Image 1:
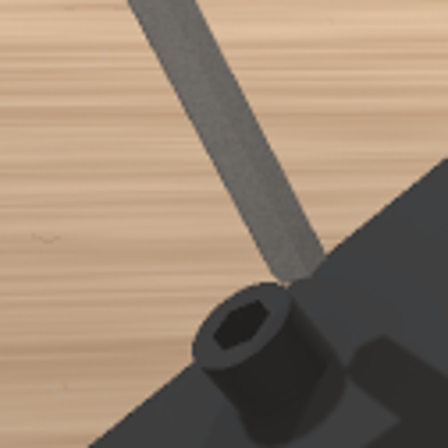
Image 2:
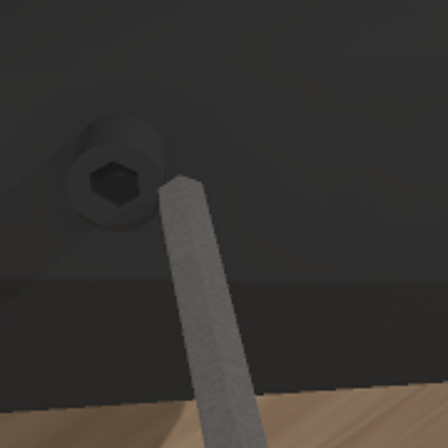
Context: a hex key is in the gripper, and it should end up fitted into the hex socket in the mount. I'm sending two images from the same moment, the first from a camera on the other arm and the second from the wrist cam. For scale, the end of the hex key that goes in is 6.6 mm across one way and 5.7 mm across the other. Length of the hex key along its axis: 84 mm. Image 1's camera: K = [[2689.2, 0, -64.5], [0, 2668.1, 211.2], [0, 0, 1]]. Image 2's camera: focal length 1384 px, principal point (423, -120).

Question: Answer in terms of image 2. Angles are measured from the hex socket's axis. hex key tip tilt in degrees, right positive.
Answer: -10
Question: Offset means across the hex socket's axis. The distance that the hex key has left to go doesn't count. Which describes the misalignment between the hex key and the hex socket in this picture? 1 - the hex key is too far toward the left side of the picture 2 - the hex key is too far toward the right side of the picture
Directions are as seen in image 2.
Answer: 2
